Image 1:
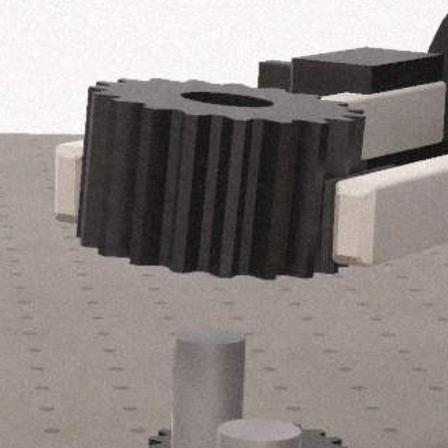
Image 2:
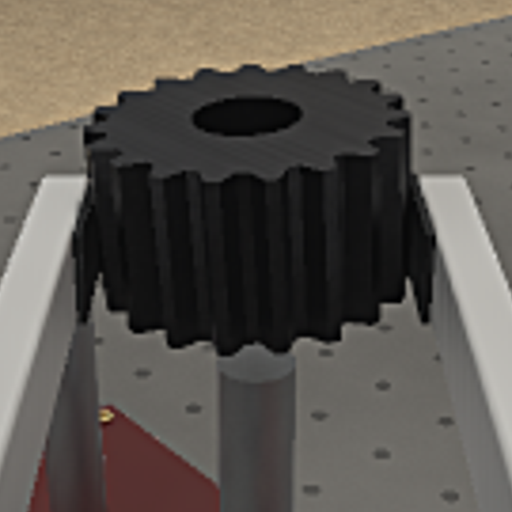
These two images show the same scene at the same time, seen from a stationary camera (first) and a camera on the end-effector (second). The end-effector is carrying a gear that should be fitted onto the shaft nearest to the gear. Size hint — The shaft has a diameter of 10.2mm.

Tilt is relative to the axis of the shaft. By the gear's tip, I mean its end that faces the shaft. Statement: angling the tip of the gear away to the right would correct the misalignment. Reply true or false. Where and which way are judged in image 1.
true
